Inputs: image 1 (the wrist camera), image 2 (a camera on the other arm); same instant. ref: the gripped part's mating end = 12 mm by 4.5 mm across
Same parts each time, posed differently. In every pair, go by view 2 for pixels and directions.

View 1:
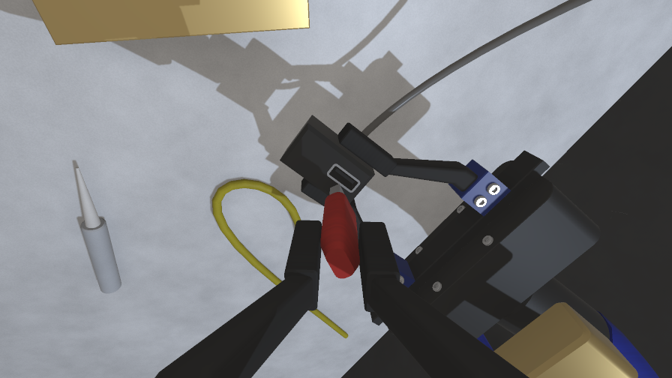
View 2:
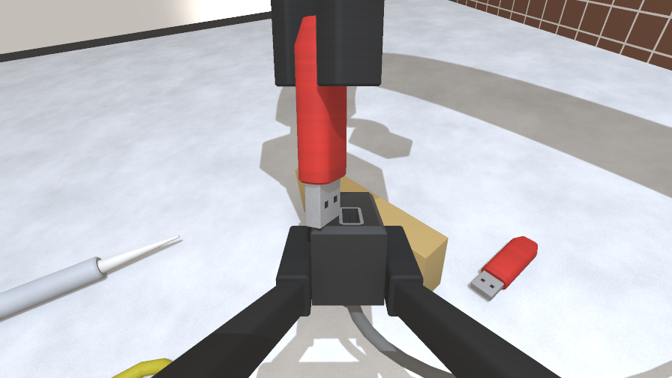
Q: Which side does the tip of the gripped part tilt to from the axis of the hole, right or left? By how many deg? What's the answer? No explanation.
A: 0°
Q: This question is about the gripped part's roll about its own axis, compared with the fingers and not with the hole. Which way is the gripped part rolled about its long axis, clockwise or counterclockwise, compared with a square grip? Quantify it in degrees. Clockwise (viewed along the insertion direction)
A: counterclockwise, 28°

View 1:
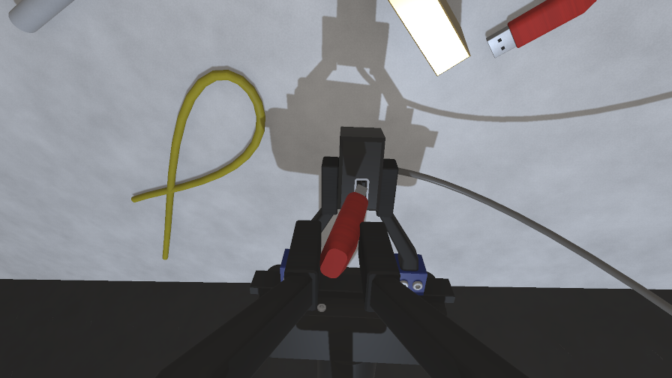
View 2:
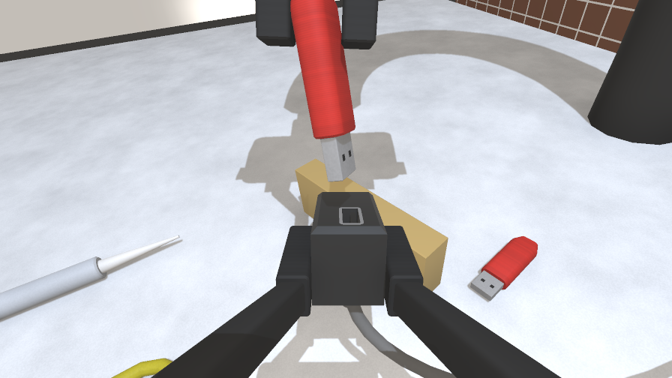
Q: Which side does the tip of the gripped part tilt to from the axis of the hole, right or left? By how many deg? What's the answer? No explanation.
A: right, 10°
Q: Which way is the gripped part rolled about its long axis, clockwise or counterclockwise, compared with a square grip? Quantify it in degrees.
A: clockwise, 21°

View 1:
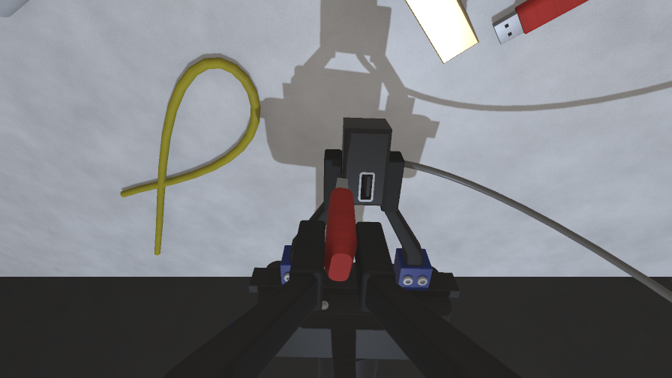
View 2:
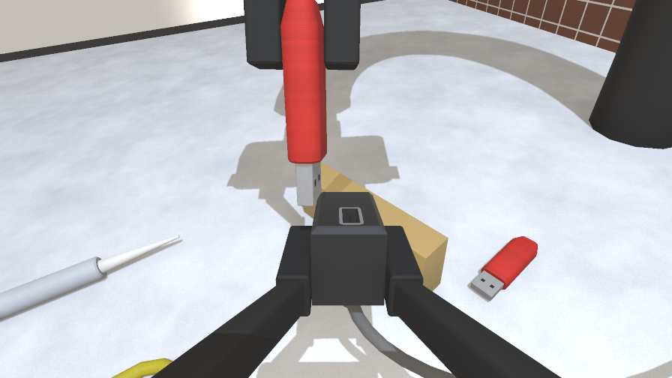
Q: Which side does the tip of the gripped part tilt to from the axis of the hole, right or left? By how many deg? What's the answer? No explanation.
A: right, 1°
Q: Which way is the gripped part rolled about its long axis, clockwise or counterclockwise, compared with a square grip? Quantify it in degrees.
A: clockwise, 8°

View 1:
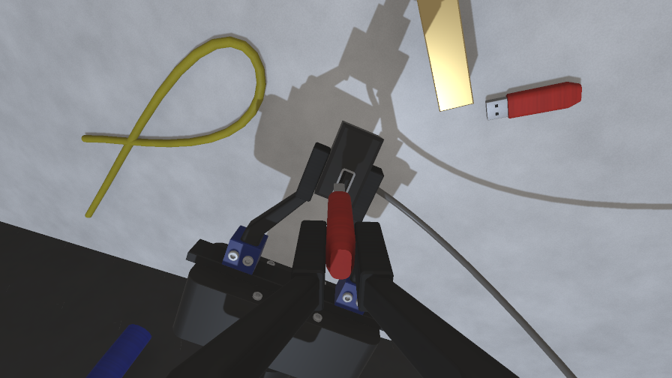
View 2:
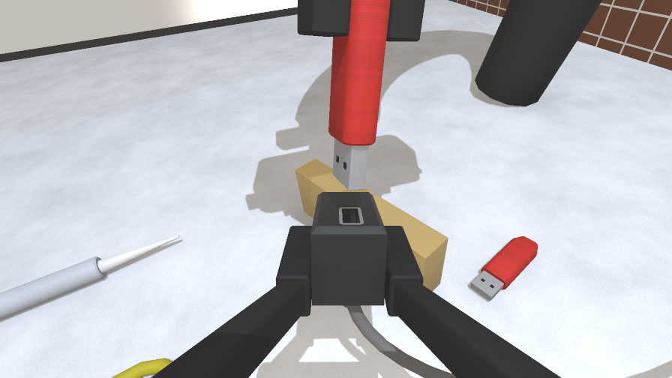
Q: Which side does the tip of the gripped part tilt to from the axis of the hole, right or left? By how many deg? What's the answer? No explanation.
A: left, 4°
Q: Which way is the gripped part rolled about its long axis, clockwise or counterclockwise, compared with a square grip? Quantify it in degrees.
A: 0°

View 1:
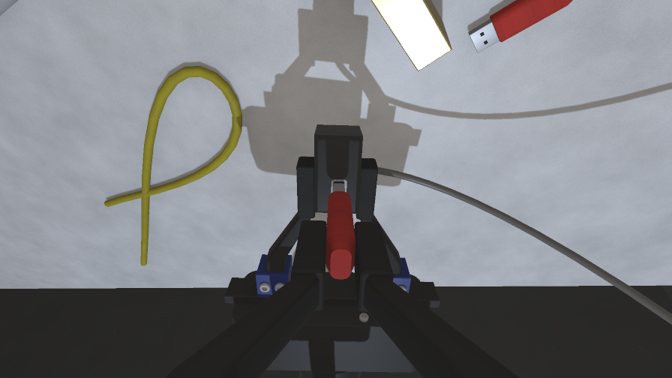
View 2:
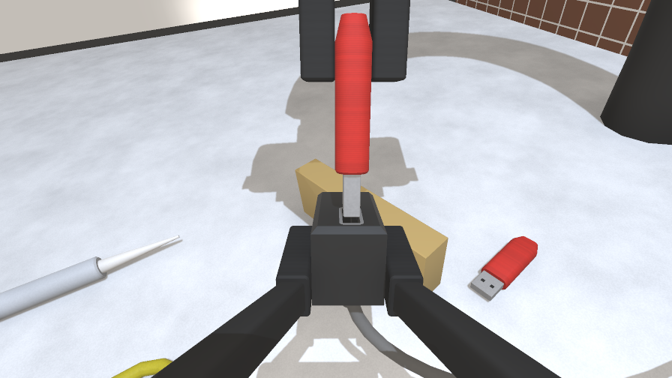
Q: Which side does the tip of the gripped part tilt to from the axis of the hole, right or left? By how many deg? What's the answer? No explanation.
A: 0°
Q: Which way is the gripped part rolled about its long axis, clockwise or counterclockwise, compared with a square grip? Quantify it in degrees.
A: 0°

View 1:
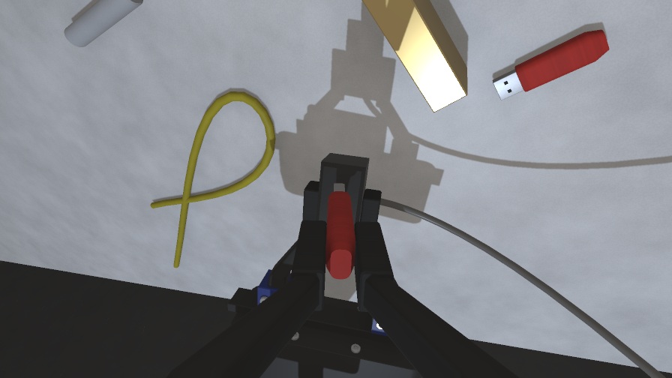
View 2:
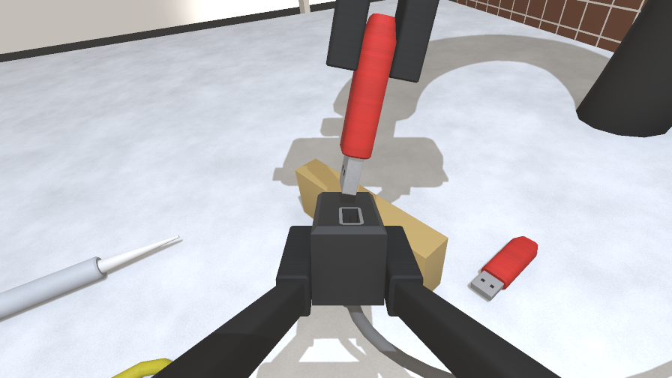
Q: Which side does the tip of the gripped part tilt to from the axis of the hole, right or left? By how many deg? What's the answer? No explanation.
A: left, 10°
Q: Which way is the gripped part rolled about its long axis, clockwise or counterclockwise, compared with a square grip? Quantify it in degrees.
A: 0°
